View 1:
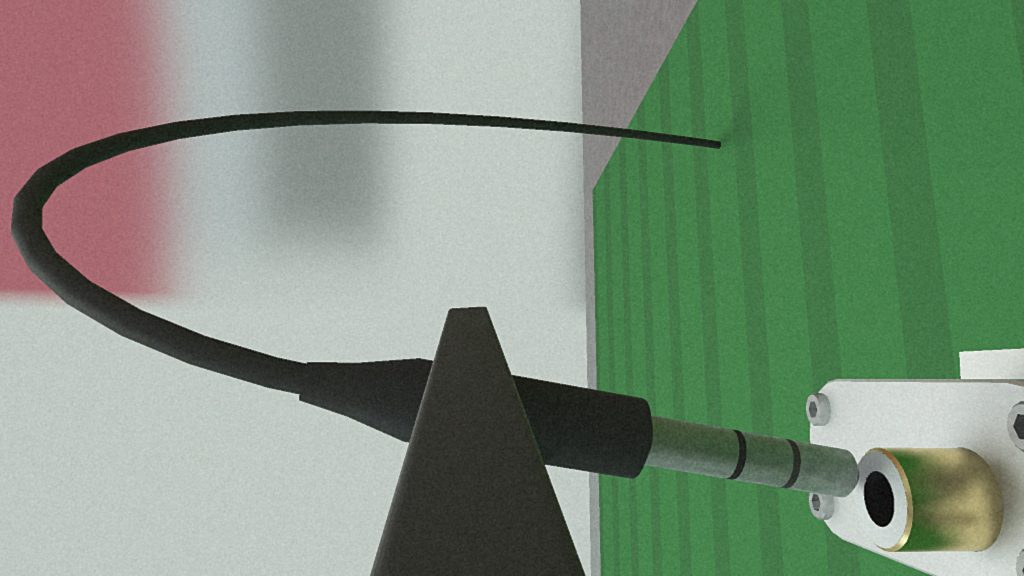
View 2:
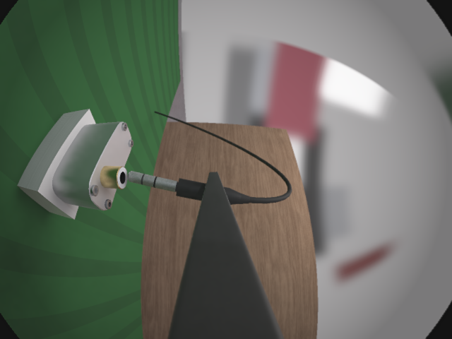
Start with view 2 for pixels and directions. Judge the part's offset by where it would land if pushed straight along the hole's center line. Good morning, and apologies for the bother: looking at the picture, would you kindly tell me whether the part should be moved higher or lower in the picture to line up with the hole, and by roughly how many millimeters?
Lower, by 1.3 mm
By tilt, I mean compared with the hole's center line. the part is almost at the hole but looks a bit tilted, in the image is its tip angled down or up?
its tip is angled up.
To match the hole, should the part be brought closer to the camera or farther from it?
Closer
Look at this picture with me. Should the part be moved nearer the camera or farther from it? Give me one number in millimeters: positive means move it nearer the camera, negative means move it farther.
+4.0 mm
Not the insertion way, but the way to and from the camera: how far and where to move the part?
4.0 mm closer to the camera
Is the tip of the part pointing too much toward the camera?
Yes
